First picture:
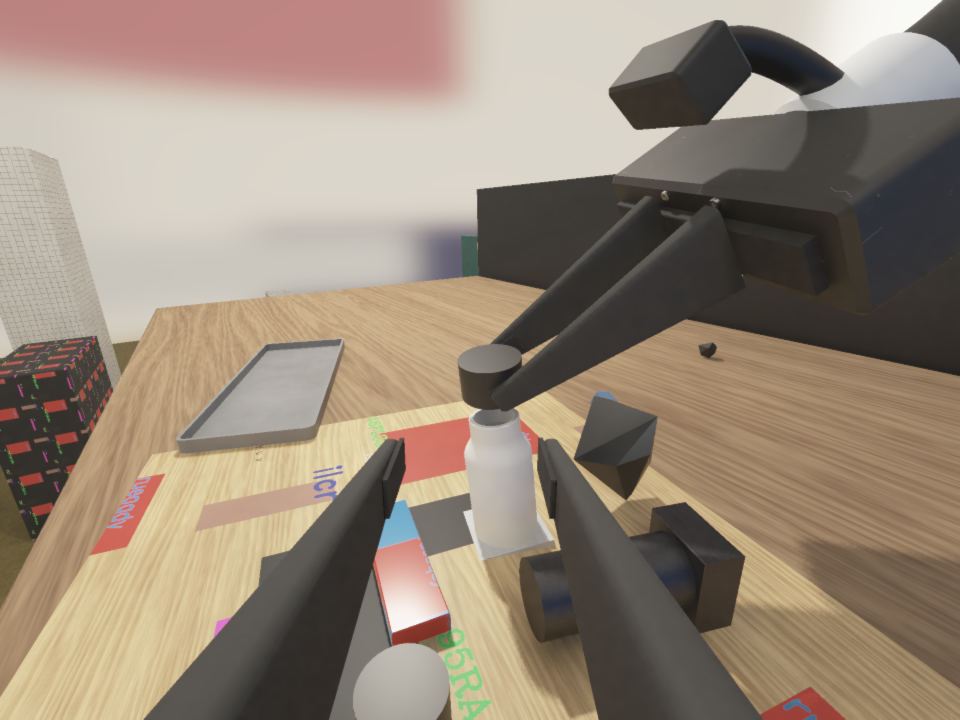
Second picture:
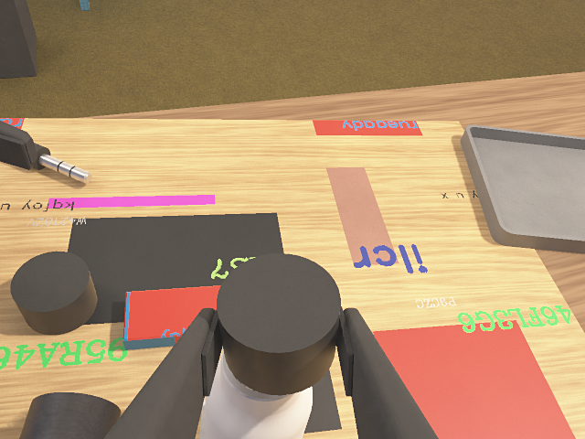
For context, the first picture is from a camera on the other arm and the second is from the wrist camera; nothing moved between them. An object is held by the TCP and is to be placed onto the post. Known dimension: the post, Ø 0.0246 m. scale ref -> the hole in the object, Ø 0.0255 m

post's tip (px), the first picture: [493, 415]
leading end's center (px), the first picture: [492, 393]
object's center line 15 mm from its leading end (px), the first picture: [490, 365]
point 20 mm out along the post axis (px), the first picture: [489, 377]
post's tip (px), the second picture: [264, 359]
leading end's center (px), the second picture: [279, 343]
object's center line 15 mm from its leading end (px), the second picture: [279, 308]
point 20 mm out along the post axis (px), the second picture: [271, 317]
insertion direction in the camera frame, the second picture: [-0.12, 0.72, 0.68]
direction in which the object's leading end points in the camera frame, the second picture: [0.00, 0.73, 0.68]
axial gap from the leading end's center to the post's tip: 10.4 mm
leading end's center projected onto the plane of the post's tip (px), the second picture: [275, 363]
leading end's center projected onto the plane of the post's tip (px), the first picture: [494, 412]
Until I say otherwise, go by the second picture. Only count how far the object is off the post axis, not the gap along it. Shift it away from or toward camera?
Away
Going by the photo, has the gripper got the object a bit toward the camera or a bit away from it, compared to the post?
A bit toward the camera, 0.8 mm.
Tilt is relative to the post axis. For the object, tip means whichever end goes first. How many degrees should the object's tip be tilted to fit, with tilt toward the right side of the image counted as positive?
-7°
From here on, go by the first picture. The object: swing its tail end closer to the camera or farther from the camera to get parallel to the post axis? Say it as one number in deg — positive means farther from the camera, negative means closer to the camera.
+7
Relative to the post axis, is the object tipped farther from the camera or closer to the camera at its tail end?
closer
